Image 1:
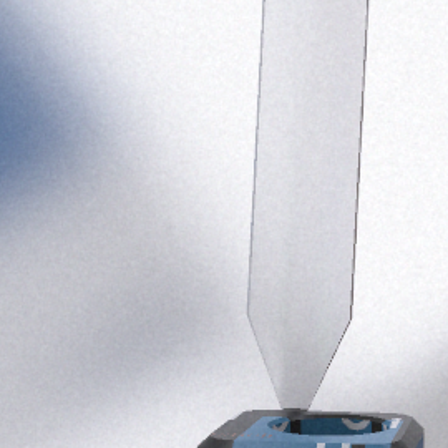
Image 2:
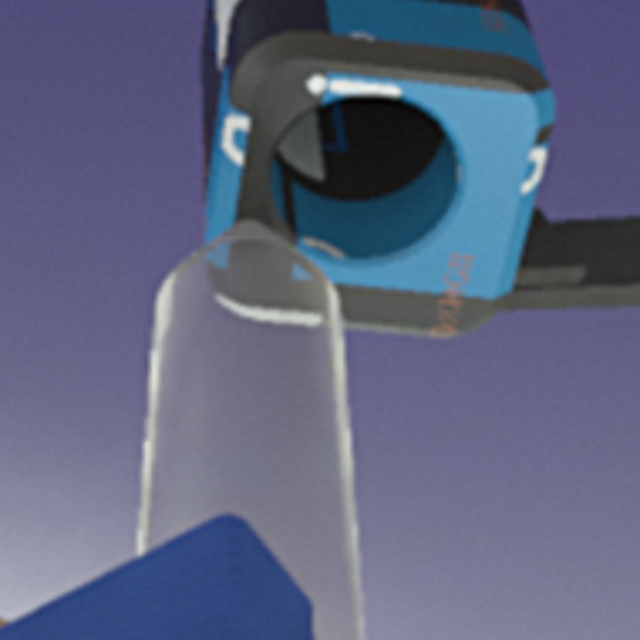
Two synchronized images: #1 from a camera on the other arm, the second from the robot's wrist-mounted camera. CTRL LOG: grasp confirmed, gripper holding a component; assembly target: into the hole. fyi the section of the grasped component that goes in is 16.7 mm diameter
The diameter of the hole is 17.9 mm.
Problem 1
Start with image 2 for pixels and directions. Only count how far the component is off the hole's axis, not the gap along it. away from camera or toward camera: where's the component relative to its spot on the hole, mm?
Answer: away from camera, 4.7 mm
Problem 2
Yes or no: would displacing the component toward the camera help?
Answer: Yes
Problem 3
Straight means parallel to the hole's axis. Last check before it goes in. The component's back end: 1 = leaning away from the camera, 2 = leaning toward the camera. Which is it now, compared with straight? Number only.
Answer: 2
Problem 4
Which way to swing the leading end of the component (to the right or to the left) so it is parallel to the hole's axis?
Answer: left
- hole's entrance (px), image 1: (330, 424)
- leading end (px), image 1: (294, 409)
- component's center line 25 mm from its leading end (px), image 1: (302, 253)
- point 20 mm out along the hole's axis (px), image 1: (333, 293)
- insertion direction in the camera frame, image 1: [-0.03, 1.00, 0.07]
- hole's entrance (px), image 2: (365, 181)
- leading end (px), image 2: (248, 239)
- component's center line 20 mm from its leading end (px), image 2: (248, 351)
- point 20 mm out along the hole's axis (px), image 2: (384, 296)
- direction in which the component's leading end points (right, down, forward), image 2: [0.00, -0.57, 0.82]
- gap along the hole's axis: 0.3 mm
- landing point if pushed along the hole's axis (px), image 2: (248, 237)
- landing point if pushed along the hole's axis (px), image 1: (294, 412)
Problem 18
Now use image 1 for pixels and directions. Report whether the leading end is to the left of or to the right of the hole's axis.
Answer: left
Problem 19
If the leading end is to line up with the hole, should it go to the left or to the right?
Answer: right
